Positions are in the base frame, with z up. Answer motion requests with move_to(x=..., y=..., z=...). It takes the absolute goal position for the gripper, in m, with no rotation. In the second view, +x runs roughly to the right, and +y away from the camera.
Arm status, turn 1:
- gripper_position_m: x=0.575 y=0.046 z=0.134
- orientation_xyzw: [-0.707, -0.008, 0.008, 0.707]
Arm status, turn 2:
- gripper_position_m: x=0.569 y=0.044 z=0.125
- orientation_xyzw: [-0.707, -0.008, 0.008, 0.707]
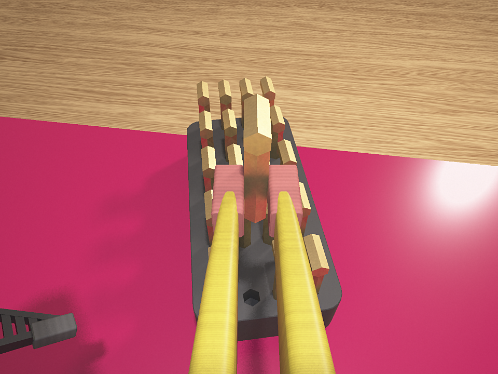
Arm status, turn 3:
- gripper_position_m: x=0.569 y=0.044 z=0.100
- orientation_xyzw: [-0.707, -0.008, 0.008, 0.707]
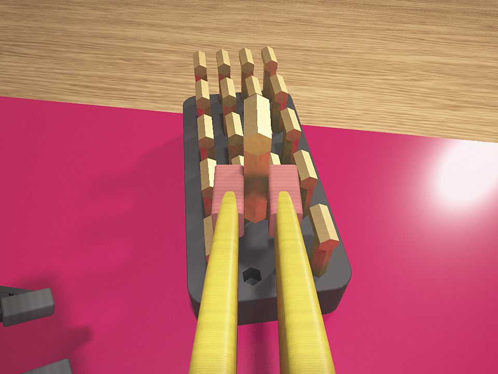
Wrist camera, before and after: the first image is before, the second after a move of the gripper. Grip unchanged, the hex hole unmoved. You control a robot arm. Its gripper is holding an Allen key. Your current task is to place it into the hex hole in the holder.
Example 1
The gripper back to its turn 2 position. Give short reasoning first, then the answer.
Now at x=0.569 y=0.044 z=0.100
Move by x=0.000 y=0.000 z=0.025
x: 0.569 + 0.000 = 0.569
y: 0.044 + 0.000 = 0.044
z: 0.100 + 0.025 = 0.125
Final answer: move_to(x=0.569, y=0.044, z=0.125)
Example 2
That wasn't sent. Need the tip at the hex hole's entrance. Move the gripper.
move_to(x=0.568, y=0.043, z=0.050)
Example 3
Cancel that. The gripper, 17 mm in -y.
move_to(x=0.569, y=0.027, z=0.100)
